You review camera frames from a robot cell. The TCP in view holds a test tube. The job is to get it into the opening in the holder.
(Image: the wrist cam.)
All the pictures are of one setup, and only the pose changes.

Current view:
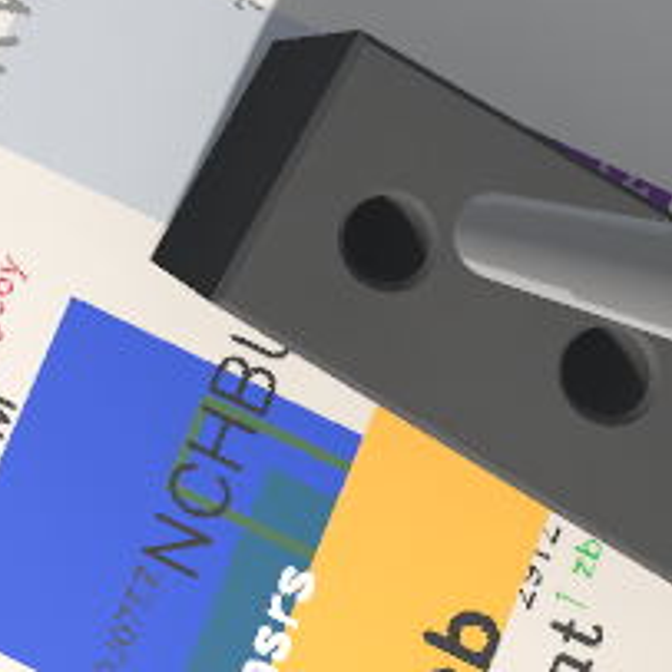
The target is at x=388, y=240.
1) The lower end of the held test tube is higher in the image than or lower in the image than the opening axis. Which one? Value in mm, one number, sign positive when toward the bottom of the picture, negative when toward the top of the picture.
-3.7
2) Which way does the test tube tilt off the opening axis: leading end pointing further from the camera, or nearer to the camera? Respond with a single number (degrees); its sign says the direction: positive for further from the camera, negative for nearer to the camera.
+1
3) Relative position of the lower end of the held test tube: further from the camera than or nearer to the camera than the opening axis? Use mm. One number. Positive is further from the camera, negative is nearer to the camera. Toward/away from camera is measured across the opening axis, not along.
+1.6
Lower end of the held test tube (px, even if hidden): x=492, y=234

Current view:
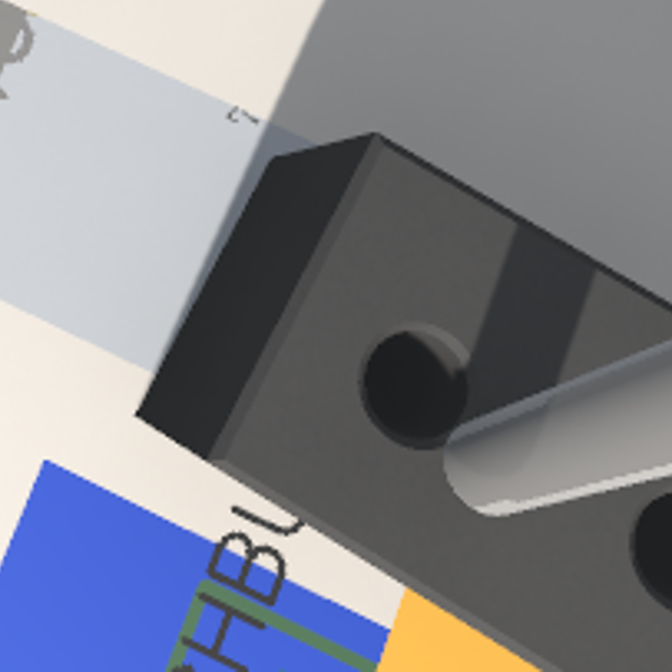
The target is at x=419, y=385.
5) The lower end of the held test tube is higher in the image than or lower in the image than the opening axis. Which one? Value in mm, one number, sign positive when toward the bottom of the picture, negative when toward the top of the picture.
+5.9
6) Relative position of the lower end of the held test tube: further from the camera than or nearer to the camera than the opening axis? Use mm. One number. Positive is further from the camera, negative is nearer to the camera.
+7.1
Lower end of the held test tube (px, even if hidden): x=484, y=468

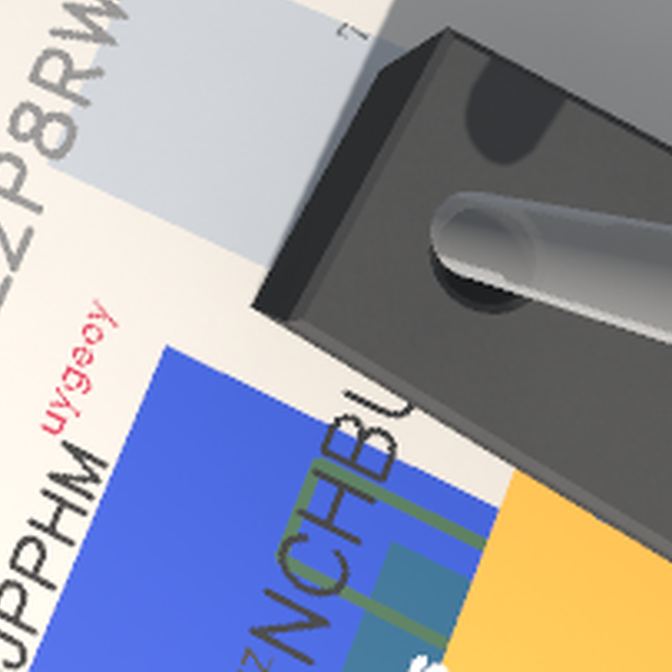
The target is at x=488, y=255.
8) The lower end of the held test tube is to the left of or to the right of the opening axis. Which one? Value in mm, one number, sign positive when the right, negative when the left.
-4.0
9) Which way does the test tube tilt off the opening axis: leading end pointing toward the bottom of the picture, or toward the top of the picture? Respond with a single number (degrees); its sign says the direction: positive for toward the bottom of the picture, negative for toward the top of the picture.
-6
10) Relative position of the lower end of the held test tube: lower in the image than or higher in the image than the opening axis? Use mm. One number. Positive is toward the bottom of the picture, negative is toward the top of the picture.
-2.3
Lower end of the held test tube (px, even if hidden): x=469, y=233

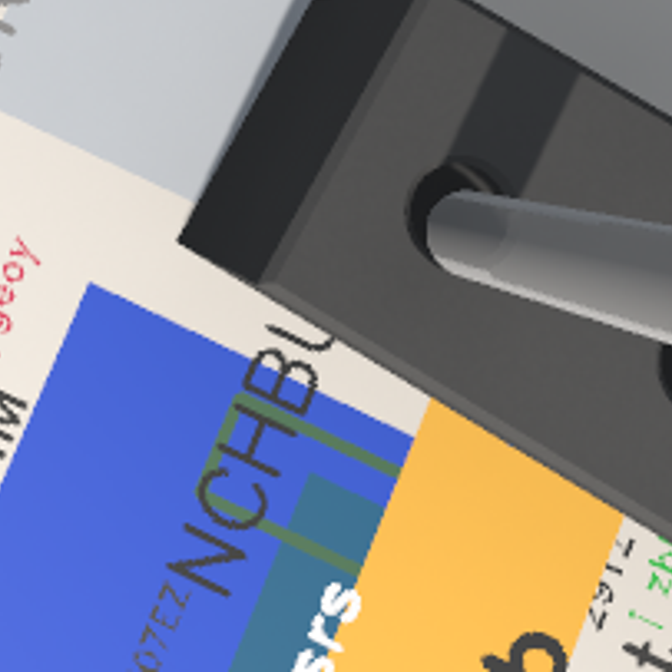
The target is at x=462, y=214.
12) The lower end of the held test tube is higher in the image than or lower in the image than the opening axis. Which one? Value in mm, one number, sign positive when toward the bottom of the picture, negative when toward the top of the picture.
+1.8
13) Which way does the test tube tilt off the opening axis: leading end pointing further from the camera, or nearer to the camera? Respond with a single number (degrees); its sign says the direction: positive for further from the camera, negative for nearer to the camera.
0
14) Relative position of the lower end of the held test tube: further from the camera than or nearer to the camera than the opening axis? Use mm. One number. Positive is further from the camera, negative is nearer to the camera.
-0.3
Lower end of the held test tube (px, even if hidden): x=464, y=232

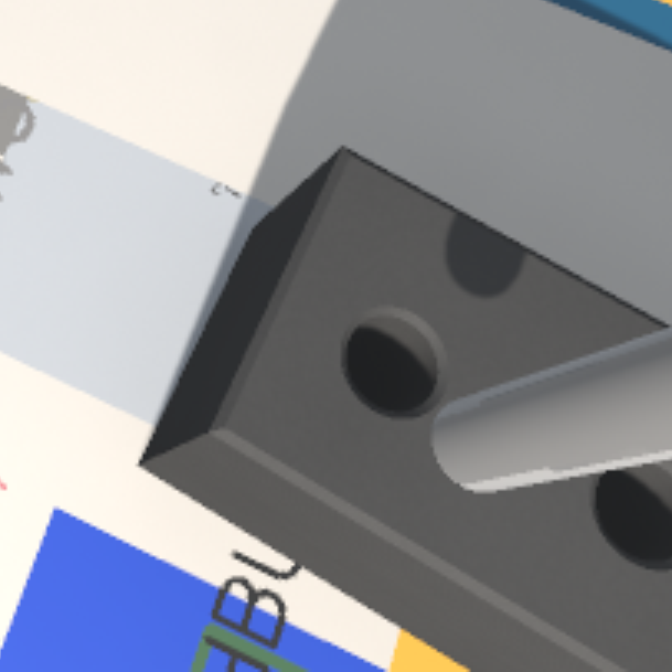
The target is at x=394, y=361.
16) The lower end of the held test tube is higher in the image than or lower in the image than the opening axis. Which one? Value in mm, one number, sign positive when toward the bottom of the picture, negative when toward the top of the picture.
+10.0
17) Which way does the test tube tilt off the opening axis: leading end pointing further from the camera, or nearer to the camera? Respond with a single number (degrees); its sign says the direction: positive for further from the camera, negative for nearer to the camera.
0
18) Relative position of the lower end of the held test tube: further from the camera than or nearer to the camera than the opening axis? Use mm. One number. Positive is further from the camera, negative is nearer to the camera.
-3.0
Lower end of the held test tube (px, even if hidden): x=471, y=445

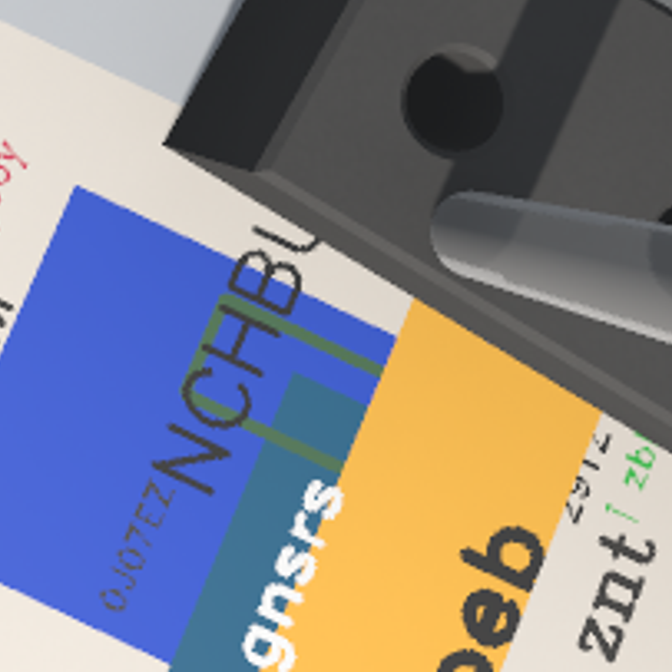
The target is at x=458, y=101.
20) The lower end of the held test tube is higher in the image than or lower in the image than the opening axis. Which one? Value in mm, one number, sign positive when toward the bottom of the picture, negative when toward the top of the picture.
+13.1
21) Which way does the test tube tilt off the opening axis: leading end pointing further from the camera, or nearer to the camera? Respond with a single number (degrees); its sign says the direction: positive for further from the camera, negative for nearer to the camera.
+2
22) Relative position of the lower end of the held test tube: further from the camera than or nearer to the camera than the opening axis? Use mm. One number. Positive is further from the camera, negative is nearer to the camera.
+3.0
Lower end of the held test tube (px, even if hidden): x=469, y=233

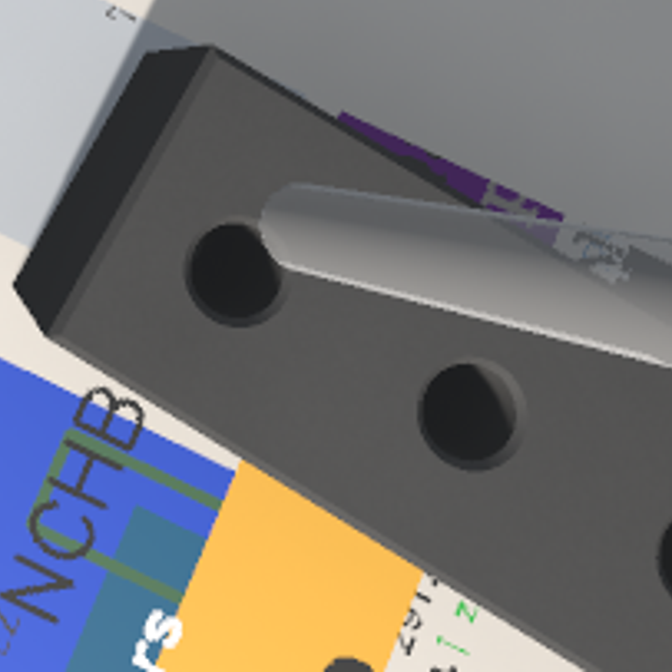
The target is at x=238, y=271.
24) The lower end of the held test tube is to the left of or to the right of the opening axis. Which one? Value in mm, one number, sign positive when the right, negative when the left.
+2.3
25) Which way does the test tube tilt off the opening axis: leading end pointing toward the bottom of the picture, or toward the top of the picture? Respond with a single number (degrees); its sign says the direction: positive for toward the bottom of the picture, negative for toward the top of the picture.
-1
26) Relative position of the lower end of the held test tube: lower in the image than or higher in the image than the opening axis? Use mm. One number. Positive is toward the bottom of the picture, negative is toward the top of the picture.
-6.4
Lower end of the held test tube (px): x=294, y=225

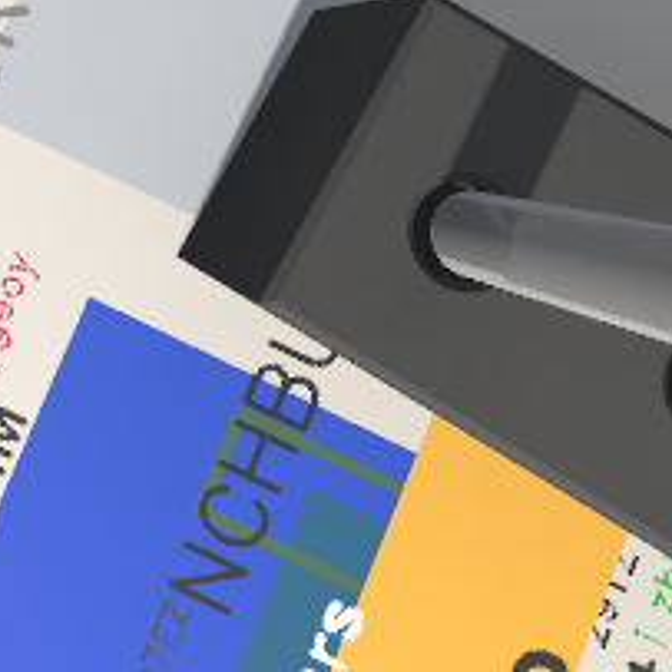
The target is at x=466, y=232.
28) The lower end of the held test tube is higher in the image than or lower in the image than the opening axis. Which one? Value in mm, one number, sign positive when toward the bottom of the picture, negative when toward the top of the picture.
0.0
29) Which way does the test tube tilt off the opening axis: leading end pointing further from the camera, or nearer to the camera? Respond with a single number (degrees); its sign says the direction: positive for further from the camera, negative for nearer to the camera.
0
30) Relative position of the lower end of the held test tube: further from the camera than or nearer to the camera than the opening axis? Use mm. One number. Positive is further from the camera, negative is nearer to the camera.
0.0
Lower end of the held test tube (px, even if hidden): x=469, y=233
